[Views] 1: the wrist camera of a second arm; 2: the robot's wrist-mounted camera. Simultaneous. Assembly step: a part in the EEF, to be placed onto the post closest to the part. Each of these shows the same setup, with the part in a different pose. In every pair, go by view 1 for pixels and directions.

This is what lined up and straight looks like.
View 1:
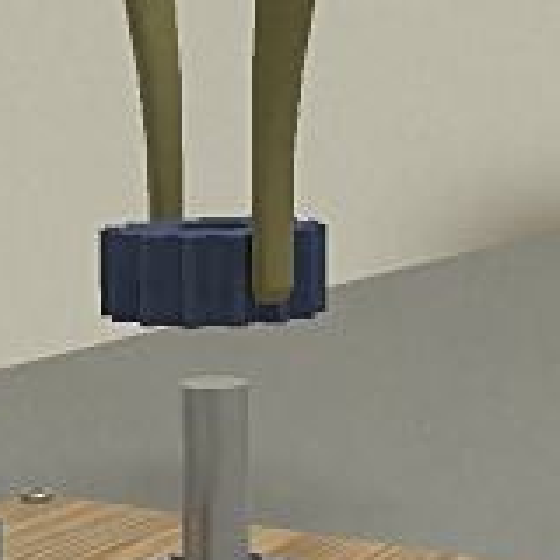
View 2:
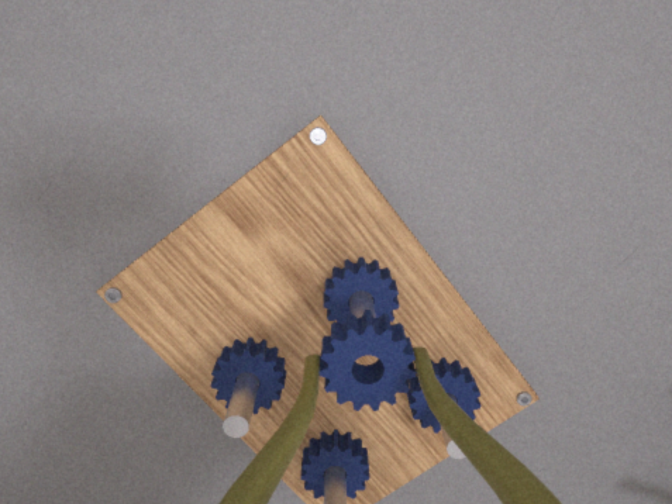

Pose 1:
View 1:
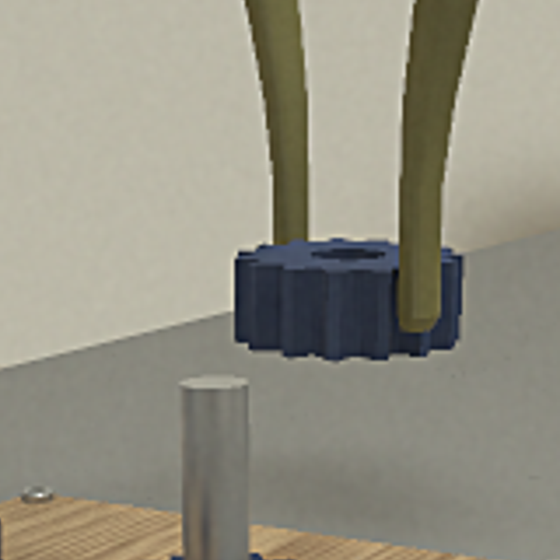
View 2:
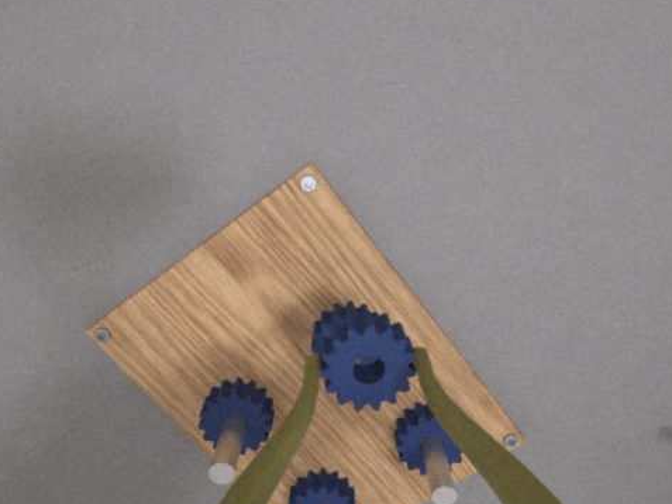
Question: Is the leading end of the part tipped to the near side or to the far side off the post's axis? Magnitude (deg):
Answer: far side, 2 deg
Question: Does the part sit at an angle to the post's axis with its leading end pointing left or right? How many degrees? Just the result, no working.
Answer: left, 1 deg
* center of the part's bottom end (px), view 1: (345, 338)

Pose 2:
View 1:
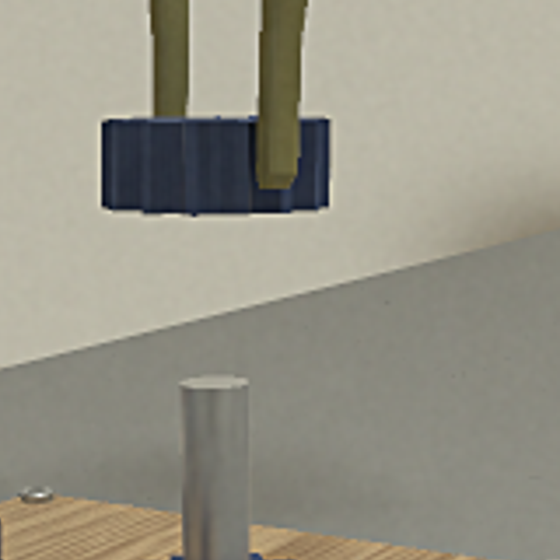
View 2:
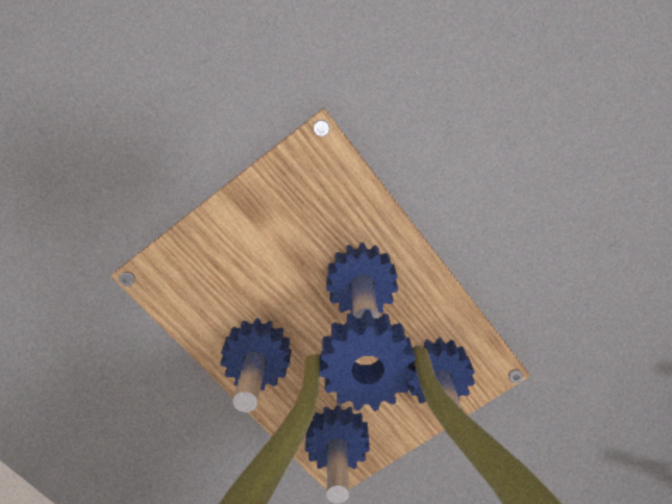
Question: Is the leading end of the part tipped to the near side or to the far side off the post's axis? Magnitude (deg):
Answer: 0 deg
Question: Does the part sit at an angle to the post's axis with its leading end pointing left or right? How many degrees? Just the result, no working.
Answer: left, 1 deg
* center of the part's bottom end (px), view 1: (214, 207)
